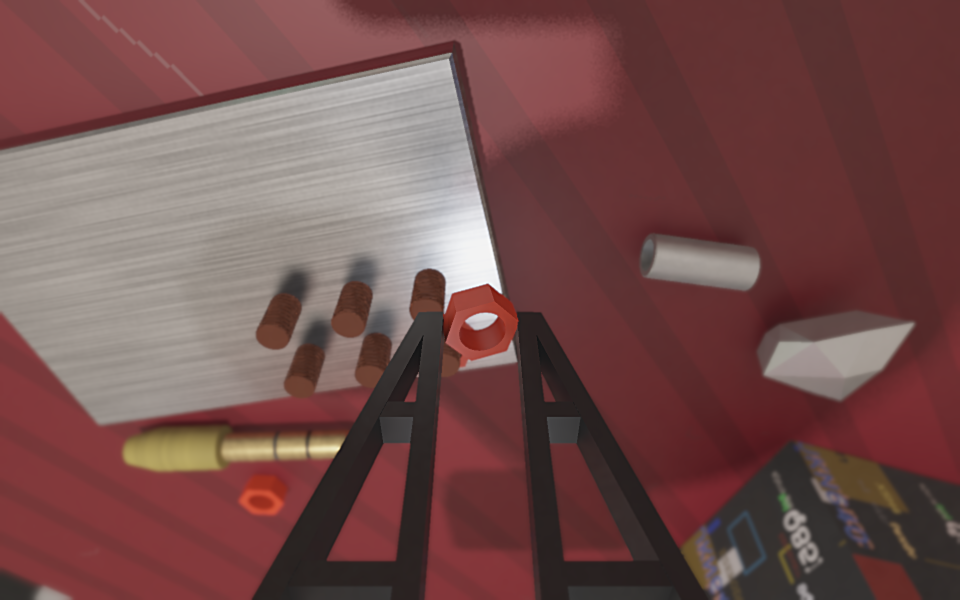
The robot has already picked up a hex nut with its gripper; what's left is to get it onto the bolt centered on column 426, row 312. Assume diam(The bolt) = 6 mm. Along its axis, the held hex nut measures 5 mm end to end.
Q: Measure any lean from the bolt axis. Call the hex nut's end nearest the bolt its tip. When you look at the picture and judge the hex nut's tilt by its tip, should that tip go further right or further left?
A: The tip should go further right.
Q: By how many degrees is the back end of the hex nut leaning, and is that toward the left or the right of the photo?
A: 10°, toward the right.
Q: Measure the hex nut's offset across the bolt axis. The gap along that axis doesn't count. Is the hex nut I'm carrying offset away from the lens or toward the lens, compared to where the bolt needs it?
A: It's offset toward the lens.
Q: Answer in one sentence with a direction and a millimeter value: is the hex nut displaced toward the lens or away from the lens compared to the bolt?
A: It is displaced 6.3 mm toward the lens.
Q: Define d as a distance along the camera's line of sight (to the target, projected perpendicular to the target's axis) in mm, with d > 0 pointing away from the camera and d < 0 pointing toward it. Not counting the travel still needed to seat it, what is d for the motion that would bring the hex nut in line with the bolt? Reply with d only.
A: 6.3
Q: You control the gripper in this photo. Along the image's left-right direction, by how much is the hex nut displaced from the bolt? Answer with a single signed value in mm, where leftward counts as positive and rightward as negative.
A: -7.9 mm
